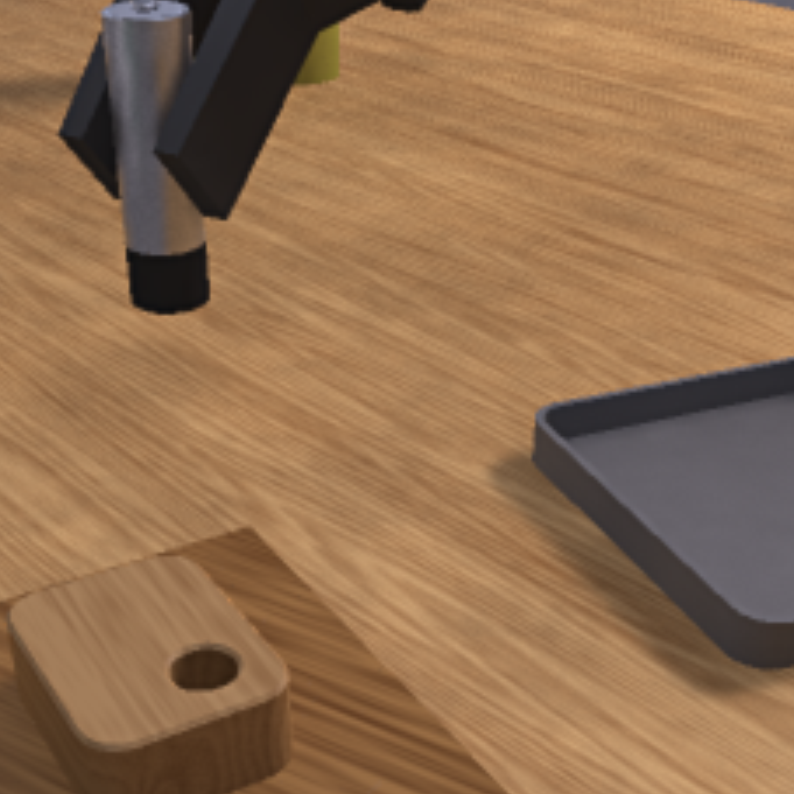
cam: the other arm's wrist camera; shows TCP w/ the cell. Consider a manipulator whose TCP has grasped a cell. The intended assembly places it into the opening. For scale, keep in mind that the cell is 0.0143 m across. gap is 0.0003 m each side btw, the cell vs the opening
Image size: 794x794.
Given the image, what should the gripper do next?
It's lined up and straight, so guide it straight in.
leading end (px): (170, 299)
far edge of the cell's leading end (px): (169, 284)
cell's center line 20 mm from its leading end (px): (161, 191)
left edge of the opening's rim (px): (168, 669)
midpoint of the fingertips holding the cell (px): (143, 178)
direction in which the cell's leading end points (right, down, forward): [0.00, 0.83, 0.57]
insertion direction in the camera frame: [0.00, 0.83, 0.56]
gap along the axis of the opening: 0.0840 m
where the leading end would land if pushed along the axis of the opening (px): (203, 666)
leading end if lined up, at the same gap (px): (170, 299)
